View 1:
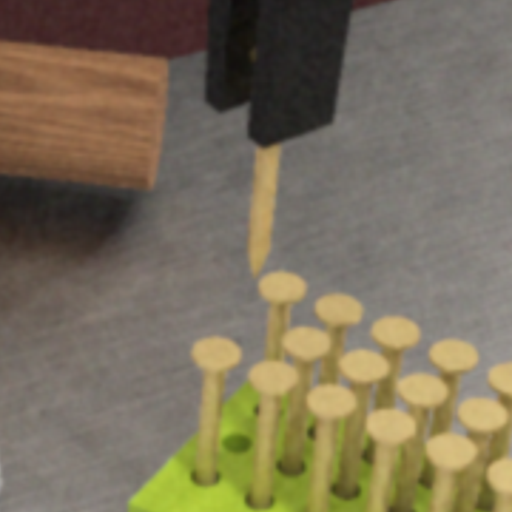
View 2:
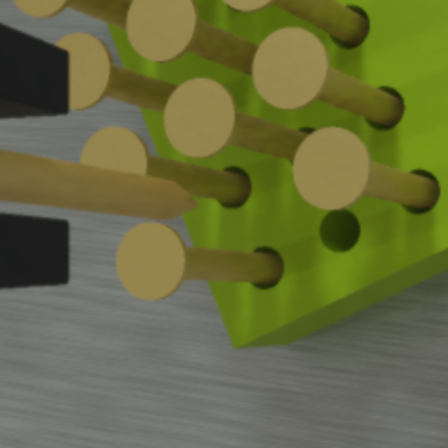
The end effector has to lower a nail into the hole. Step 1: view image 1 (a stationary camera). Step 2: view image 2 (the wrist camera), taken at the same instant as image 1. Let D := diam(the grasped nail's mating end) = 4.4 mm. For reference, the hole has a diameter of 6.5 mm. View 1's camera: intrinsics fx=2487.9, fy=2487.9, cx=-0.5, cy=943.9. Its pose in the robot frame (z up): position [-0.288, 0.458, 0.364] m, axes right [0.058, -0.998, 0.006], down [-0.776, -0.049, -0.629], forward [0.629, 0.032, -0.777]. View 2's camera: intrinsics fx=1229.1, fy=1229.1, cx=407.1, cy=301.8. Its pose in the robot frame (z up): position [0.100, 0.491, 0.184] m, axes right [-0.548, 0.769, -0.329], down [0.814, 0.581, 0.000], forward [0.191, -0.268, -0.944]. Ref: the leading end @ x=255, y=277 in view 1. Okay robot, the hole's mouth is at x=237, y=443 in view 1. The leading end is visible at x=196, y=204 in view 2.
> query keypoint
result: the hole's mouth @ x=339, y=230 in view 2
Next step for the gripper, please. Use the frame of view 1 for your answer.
It's lined up and straight, so push it straight in.
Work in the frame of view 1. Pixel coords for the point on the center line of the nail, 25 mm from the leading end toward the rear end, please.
x=266, y=168
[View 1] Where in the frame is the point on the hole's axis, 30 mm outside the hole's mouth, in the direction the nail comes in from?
x=249, y=327
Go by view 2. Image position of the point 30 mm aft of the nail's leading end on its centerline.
x=31, y=179
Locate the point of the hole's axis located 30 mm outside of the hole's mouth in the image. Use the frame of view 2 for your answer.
x=246, y=217
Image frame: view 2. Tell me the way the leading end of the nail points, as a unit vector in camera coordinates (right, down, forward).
[0.33, 0.00, 0.94]
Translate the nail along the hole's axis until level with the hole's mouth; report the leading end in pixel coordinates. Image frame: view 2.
x=340, y=226
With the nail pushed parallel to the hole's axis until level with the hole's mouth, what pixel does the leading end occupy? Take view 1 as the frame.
x=238, y=445
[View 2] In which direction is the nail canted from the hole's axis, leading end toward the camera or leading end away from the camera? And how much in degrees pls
0°
